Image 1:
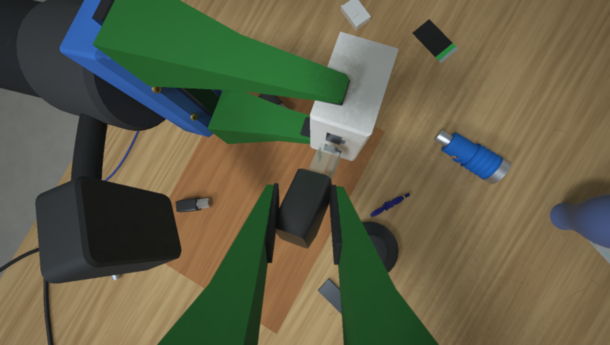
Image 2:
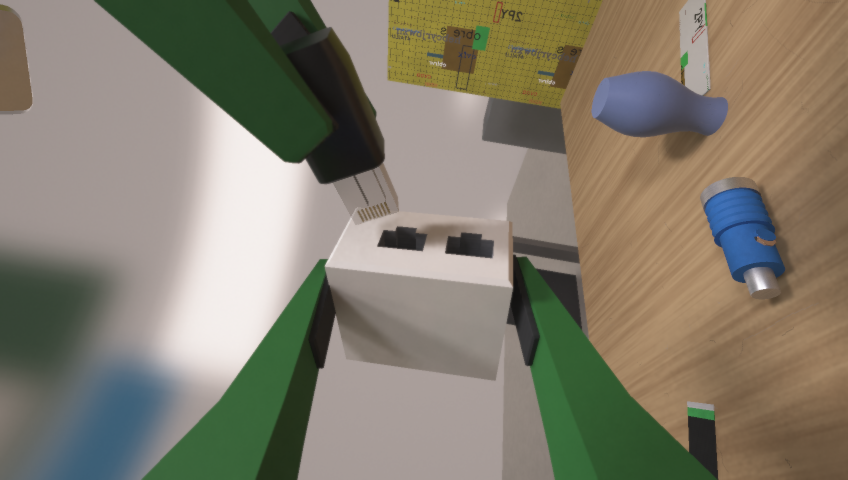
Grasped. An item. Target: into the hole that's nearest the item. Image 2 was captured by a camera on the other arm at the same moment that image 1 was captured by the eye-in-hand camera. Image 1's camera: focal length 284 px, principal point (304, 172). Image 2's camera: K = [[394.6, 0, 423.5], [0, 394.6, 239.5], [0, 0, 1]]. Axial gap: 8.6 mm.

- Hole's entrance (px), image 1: (333, 138)
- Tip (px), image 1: (328, 152)
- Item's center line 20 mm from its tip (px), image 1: (311, 190)
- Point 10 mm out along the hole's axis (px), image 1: (326, 158)
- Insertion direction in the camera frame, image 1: [0.33, -0.93, 0.17]
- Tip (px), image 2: (377, 211)
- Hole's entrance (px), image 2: (402, 240)
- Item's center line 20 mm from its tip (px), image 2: (344, 142)
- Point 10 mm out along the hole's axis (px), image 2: (400, 209)
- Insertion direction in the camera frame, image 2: [0.01, 0.77, 0.63]
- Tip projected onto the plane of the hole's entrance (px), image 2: (380, 237)
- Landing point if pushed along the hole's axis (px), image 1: (334, 134)

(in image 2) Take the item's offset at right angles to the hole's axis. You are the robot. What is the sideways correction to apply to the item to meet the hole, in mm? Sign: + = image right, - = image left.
+5.9 mm

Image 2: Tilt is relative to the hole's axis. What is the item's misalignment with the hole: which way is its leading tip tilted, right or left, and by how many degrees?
Right, 17 degrees

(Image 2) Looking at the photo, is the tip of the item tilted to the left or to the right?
To the right.

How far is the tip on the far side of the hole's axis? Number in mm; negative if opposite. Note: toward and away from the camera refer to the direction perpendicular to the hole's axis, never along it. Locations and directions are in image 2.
+1.8

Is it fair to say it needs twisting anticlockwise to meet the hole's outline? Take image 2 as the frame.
No

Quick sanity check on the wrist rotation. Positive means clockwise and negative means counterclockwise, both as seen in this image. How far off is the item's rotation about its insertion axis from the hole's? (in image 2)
-15°

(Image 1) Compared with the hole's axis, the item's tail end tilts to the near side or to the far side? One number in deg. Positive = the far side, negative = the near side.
-16
